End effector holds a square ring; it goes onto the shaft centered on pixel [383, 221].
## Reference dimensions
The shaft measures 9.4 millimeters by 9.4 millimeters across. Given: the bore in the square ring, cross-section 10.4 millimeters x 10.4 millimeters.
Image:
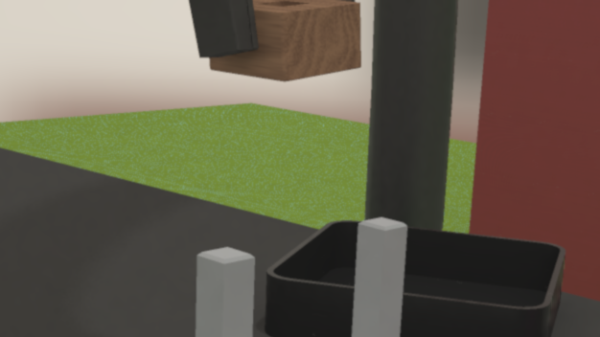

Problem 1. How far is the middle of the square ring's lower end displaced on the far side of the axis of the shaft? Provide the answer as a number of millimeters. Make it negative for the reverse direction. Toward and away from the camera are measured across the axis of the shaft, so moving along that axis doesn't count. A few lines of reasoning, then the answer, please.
Bottom at (286, 68), shaft at (383, 221)
Gap along the axis ≈ 36.6 mm
Pushed straight on, it lands at (281, 196)
Its miss has a component of 19.6 px to the far side
Scale that way ≈ 0.78 px/mm
Offset = 19.6 / 0.78 = 25.1 mm
Answer: 25.1

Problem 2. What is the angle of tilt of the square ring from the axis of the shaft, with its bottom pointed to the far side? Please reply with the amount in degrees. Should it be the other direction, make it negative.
4

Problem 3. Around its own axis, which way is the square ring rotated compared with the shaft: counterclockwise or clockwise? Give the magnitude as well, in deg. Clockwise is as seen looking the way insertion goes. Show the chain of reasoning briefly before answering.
Across its bottom, its midline runs from (245, 75) to (324, 61)
Matched to the shaft, that would run from (245, 75) to (324, 61)
So it's rolled about 0°
Answer: 0°

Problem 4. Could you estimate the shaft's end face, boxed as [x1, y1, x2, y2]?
[362, 217, 403, 226]

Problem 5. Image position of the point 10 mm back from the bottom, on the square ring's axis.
(284, 32)

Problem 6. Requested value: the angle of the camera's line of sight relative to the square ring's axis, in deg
81

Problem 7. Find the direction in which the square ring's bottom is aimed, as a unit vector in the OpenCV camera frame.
[0.00, 0.94, 0.34]

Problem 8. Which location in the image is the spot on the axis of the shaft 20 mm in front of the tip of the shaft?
(387, 148)

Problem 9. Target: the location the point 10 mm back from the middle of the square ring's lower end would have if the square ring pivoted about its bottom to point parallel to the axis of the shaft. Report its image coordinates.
(287, 32)

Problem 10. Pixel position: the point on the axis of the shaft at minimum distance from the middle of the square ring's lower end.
(391, 84)
